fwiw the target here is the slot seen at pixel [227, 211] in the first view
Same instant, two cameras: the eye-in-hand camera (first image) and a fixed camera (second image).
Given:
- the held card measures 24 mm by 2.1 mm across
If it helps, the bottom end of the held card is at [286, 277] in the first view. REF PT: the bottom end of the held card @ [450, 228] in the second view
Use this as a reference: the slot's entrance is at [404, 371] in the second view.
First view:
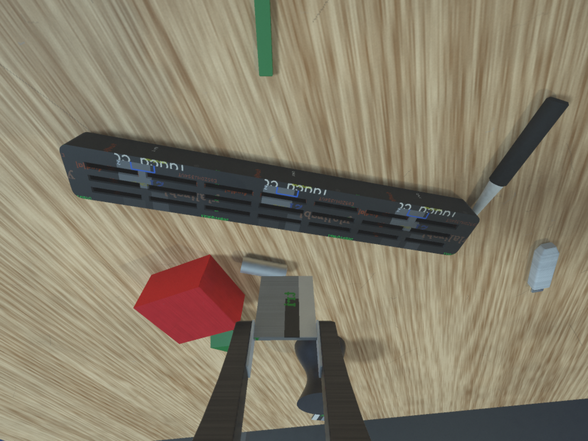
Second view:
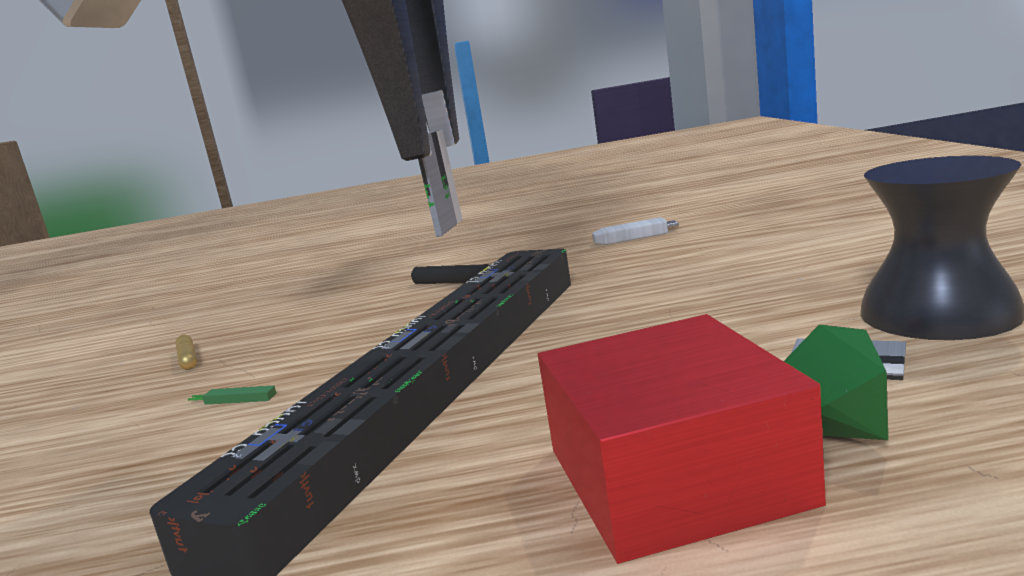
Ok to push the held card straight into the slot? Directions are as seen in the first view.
Not yet. Tilt the held card's rear end 3 deg farther from the camera, pivoting on its leading end. Roll it 11 deg clockwise, as seen from its rear end. Move the held card 35.3 mm left and 4.7 mm closer to the camera. Then slide it straight in.
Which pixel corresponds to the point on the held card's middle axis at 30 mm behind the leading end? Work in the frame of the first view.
[285, 334]
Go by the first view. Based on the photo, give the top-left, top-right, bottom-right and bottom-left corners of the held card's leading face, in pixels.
[261, 275], [312, 275], [312, 278], [261, 278]
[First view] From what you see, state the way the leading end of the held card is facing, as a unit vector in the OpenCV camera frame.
[0.00, -0.56, 0.83]
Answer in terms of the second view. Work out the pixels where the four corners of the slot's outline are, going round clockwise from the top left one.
[379, 387], [420, 355], [426, 355], [386, 388]
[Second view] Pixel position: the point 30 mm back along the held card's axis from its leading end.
[429, 139]
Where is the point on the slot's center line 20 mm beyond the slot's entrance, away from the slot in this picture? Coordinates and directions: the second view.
[391, 311]
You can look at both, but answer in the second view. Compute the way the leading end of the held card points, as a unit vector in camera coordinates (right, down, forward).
[0.20, 0.95, 0.26]
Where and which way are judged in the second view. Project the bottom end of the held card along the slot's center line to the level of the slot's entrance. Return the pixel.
[469, 329]
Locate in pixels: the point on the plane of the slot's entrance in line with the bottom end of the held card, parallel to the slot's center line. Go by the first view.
[288, 228]
